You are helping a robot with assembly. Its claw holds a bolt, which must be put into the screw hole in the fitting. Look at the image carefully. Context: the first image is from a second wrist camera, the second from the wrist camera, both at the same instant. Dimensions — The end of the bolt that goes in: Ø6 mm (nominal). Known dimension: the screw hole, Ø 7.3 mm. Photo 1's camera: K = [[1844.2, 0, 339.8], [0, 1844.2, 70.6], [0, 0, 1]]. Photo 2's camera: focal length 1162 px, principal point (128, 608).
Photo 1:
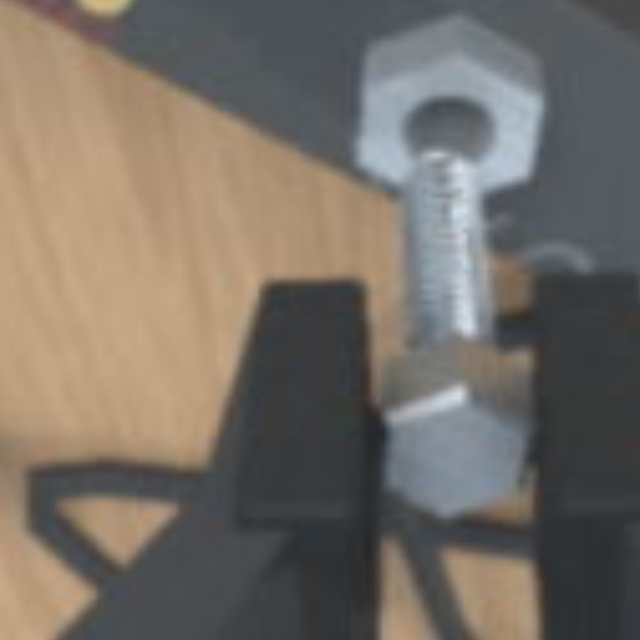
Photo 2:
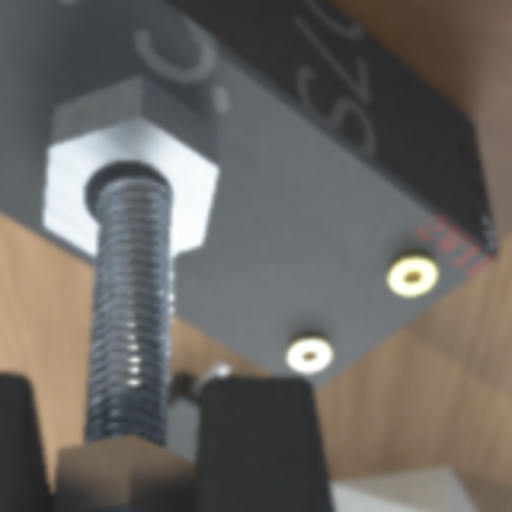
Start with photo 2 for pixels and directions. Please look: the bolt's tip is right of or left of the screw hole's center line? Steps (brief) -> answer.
Leading end at (136, 203), screw hole at (128, 198)
Gap along the axis ≈ 3.2 mm
Pushed straight in, it lands at (138, 175)
Its miss has a component of 8.7 px right
Scale that way ≈ 12.66 px/mm
Offset = 8.7 / 12.66 = 0.7 mm
Final answer: Right

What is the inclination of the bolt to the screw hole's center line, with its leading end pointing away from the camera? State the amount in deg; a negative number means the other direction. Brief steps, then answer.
Leading end at (136, 203)
20 mm back along its center line: (125, 425)
If it were straight, that would be at (128, 402)
The difference has a component of 25.0 px away from the camera
At about 9.51 px/mm, that's 25.0 / 9.51 = 2.6 mm
Its back end leans asin(2.6 / 20) = 7° that way, so its leading end points toward the camera
Final answer: -7

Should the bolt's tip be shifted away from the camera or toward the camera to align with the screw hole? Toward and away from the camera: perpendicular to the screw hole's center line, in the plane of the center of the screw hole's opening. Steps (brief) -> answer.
Photo 2: leading end at (136, 203), screw hole at (128, 198)
Photo 1: leading end at (440, 182), screw hole at (449, 133)
Let g be the gap along the axis, d the offset away from photo 2's camera, and s the offset to the right in photo 2
s ≈ 0.7 mm
In photo 2 it looks 0.3 mm out along the axis: 0.64 g + 0.77 d = 0.3
In photo 1 it looks 3.7 mm out along the axis: 0.65 g - 0.76 d - 0.04 s = 3.7
Solving: g = 3.1 mm, d = -2.2 mm
Final answer: Away
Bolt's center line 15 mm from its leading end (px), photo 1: (447, 309)
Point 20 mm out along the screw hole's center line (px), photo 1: (456, 328)
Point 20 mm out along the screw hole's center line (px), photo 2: (119, 388)
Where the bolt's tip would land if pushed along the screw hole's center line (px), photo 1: (439, 154)
